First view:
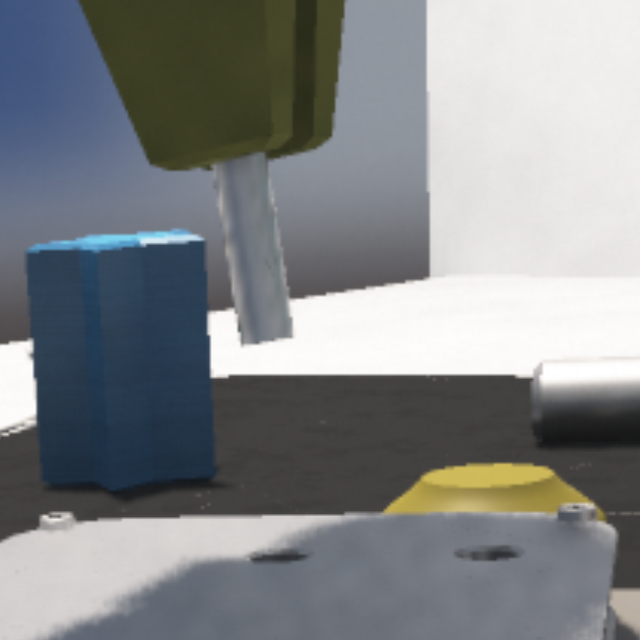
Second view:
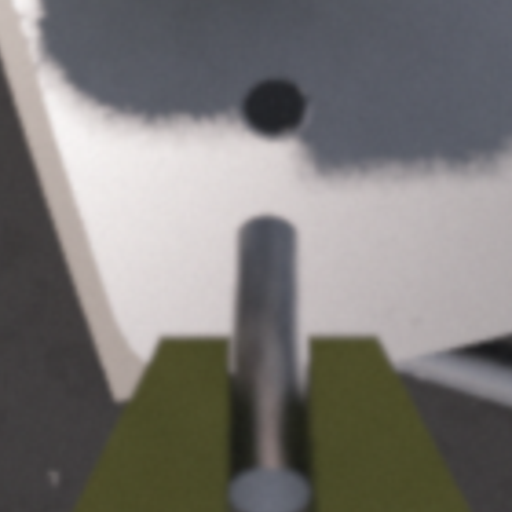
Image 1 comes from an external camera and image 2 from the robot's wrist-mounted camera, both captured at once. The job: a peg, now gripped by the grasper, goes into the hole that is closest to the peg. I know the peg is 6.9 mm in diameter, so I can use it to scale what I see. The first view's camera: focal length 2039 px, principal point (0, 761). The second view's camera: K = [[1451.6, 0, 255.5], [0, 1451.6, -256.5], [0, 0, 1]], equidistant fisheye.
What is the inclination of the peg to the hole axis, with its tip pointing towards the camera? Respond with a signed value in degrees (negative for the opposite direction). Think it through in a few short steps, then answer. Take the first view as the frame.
If it were straight, the peg would be seen about 84° from end-on
It's seen about 91° from end-on
Its back end leans 91 - 84 = 7° further from the camera, so its tip points nearer to the camera
So: 7
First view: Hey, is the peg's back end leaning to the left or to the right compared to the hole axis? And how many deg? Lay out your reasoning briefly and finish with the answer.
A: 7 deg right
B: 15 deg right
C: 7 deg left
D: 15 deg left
Tip at (267, 341)
20 mm back along its center line: (242, 181)
If it were straight, that would be at (261, 178)
The difference has a component of 19.0 px to the left
At about 8.1 px/mm, that's 19.0 / 8.1 = 2.3 mm
Its back end leans asin(2.3 / 20) = 7° that way, so its tip points to the right
So: C
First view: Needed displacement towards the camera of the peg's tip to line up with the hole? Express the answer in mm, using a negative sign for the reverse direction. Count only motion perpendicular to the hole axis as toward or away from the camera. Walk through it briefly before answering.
The first view: tip at (267, 341), hole at (279, 555)
The second view: tip at (266, 239), hole at (275, 110)
Let g be the gap along the axis, d the offset away from the first view's camera, and s the offset to the right in the first view
s ≈ -0.4 mm
In the first view it looks 27.0 mm out along the axis: 0.98 g + 0.21 d = 27.0
In the second view it looks -3.1 mm across the axis (right is positive): -0.97 d - 0.25 s = -3.1
Solving: g = 26.8 mm, d = 3.3 mm
So: 3.3
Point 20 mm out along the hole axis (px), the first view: (273, 399)
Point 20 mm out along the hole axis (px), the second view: (289, 192)
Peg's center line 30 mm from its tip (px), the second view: (268, 453)
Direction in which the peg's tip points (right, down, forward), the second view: [0.00, -0.36, 0.93]
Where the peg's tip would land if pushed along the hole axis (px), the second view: (251, 123)
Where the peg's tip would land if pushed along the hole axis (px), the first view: (275, 550)
